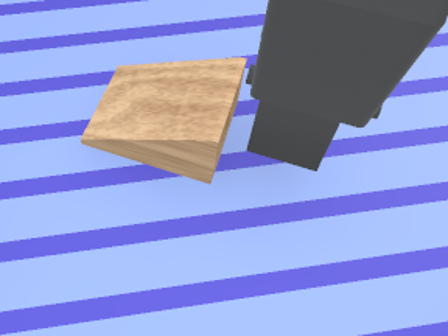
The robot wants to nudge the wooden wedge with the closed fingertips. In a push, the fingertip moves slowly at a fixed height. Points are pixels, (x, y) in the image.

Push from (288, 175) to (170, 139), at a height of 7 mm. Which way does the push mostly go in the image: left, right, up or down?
left

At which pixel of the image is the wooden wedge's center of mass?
(178, 113)

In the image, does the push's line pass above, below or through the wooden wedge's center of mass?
Below it

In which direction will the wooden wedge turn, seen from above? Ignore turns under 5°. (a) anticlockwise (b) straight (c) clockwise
c
